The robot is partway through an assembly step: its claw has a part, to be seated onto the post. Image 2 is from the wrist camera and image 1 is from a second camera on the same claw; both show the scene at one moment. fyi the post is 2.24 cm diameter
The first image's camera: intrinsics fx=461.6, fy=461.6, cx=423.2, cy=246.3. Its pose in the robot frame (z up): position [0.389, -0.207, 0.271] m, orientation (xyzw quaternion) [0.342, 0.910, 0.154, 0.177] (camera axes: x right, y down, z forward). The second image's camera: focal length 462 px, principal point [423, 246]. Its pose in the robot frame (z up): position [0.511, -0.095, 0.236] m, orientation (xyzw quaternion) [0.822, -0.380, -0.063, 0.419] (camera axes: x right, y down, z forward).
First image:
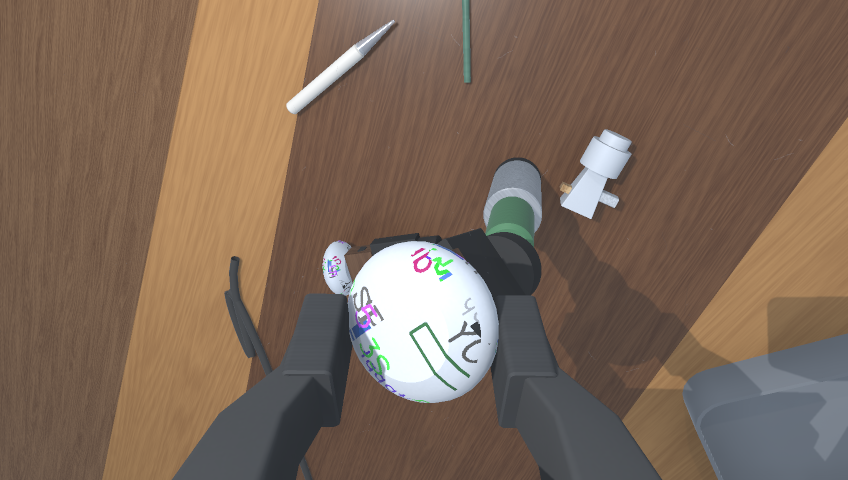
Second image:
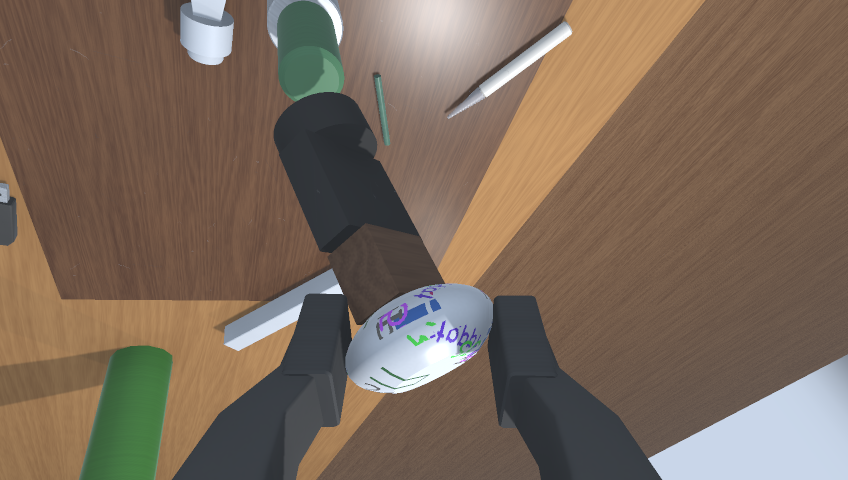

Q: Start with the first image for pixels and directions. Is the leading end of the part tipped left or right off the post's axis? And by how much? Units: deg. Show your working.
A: Leading end at [504, 268]
50 mm back along its center line: [456, 298]
If it were straight, that would be at [494, 344]
The difference has a component of 43.3 px left
At about 3.46 px/mm, that's 43.3 / 3.46 = 12.5 mm
Its back end leans asin(12.5 / 50) = 14° that way, so its leading end points right
=> right, 14°
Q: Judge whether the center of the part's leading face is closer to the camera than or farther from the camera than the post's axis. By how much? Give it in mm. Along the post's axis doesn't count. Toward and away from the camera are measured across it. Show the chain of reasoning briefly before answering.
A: The first image: leading end at [504, 268], post at [507, 248]
The second image: leading end at [318, 127], post at [312, 80]
Let g be the gap along the axis, d the offset away from the first image's camera, and s the offset to the right in the first image
s ≈ -0.2 mm
In the first image it looks 7.8 mm out along the axis: 0.41 g + 0.91 d = 7.8
In the second image it looks 14.0 mm out along the axis: 0.48 g - 0.88 d + 0.02 s = 14.0
Solving: g = 24.6 mm, d = -2.5 mm
=> closer, 2.5 mm
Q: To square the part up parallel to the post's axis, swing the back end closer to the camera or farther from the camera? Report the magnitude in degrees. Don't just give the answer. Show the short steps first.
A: Leading end at [504, 268]
50 mm back along its center line: [456, 298]
If it were straight, that would be at [494, 344]
The difference has a component of 33.4 px closer to the camera
At about 2.9 px/mm, that's 33.4 / 2.9 = 11.5 mm
Its back end leans asin(11.5 / 50) = 13° that way, so its leading end points farther from the camera
=> farther, 13°
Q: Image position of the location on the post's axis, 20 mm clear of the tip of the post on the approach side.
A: [505, 268]
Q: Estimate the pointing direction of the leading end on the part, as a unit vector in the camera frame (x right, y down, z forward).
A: [0.44, -0.14, 0.89]
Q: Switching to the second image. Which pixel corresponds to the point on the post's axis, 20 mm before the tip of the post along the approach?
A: [316, 112]
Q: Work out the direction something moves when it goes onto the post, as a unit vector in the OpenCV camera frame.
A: [-0.21, -0.74, 0.64]
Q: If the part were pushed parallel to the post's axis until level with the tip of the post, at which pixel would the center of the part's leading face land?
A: [313, 87]
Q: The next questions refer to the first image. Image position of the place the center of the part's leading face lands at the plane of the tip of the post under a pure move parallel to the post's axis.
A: [508, 243]
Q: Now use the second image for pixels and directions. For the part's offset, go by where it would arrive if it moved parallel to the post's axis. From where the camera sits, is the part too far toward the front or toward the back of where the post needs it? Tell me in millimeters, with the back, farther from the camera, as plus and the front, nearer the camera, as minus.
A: +2.5 mm
